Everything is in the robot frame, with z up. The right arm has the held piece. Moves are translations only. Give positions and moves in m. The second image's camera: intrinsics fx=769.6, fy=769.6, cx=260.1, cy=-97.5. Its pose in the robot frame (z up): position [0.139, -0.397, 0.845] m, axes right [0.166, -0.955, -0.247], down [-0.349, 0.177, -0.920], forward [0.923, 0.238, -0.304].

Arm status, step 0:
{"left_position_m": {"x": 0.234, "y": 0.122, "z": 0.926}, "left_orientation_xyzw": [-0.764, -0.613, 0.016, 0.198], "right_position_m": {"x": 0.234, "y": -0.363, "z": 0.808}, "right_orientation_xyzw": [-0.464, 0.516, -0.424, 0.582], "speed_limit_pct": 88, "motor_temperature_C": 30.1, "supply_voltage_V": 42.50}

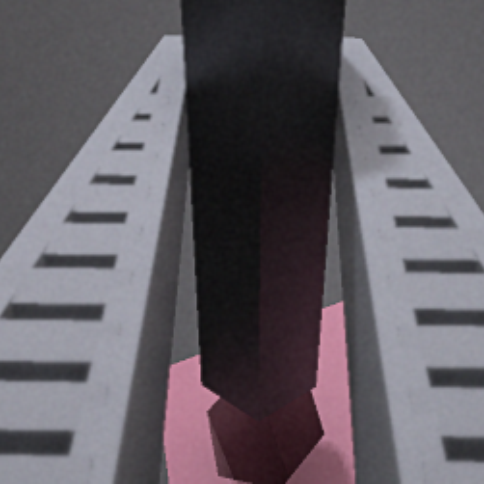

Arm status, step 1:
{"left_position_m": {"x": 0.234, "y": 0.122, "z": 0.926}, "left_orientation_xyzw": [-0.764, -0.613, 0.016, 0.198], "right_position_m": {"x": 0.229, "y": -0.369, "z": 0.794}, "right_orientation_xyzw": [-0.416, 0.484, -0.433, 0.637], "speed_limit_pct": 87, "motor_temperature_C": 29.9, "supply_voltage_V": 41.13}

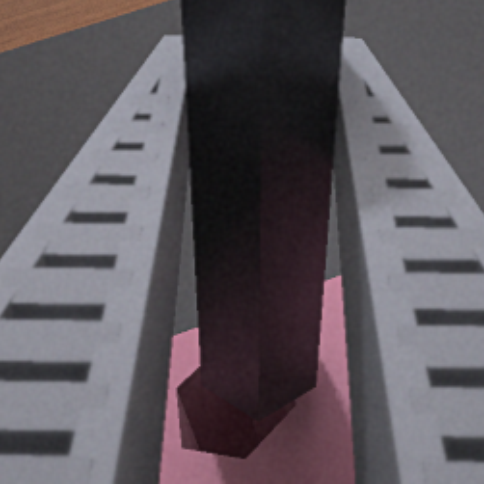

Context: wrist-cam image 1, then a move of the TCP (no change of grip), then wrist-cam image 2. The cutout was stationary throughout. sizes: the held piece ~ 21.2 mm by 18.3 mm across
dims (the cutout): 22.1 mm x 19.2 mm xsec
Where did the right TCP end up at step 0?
{"x": 0.234, "y": -0.363, "z": 0.808}
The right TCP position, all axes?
{"x": 0.229, "y": -0.369, "z": 0.794}
